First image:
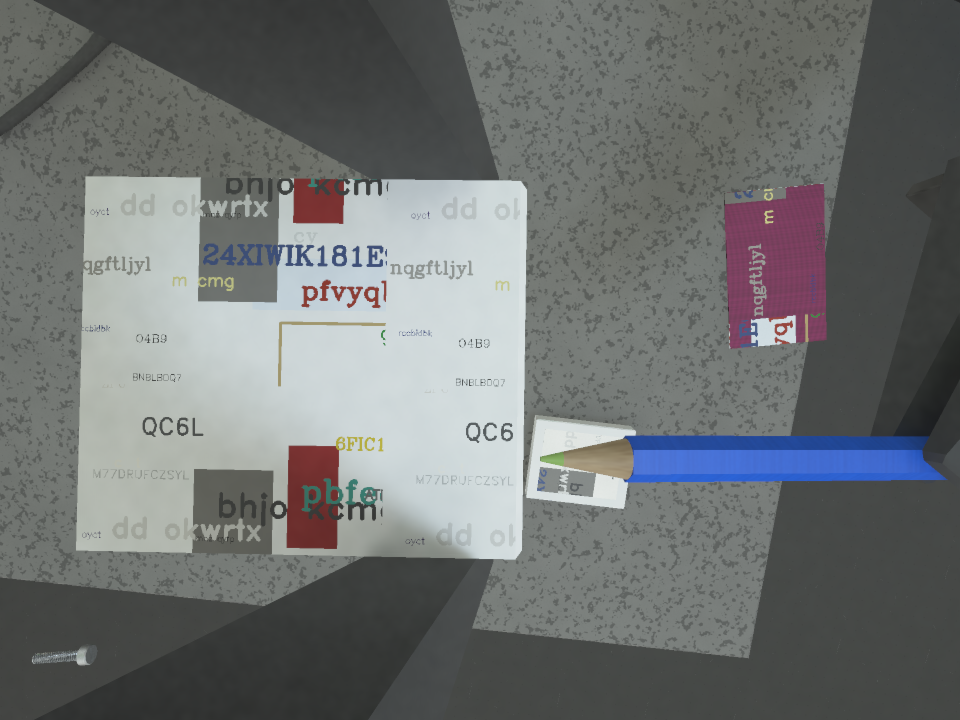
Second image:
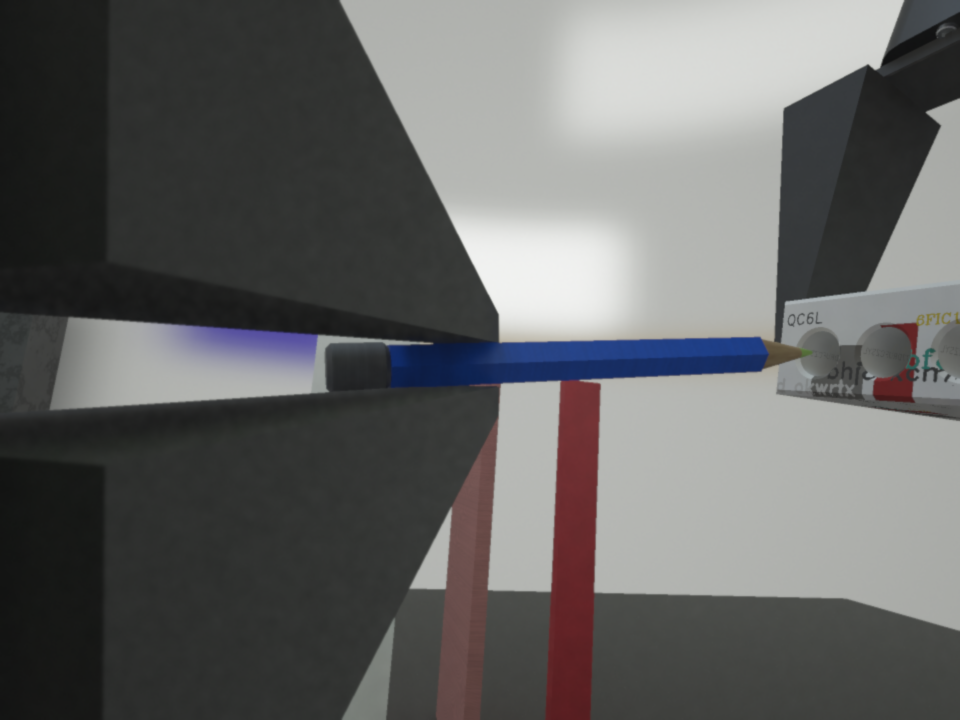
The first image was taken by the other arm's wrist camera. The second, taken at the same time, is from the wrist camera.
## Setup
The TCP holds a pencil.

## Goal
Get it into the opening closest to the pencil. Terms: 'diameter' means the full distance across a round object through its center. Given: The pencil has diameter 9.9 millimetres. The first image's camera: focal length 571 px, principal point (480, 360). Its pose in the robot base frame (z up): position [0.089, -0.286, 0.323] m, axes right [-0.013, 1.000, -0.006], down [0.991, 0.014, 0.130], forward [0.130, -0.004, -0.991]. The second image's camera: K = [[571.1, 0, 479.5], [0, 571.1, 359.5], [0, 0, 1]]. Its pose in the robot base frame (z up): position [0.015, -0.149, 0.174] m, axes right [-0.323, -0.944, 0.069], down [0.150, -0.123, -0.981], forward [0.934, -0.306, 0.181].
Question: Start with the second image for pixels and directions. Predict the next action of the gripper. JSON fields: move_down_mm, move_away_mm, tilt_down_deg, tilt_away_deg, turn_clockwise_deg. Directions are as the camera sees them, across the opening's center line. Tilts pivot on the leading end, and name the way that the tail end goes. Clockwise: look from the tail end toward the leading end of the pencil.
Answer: {"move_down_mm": -0.1, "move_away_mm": 2.4, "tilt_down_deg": -9, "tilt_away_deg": 1, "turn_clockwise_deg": 0}
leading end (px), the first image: (540, 459)
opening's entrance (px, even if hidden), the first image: (518, 470)
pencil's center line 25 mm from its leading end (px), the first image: (654, 458)
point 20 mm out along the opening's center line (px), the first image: (616, 472)
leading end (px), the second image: (811, 352)
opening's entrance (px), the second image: (816, 353)
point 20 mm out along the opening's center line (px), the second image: (756, 342)
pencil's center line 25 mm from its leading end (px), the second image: (731, 355)
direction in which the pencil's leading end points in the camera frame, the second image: [0.95, -0.03, 0.30]
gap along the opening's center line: 4.5 mm
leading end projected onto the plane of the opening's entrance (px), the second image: (824, 354)
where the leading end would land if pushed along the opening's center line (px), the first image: (518, 458)
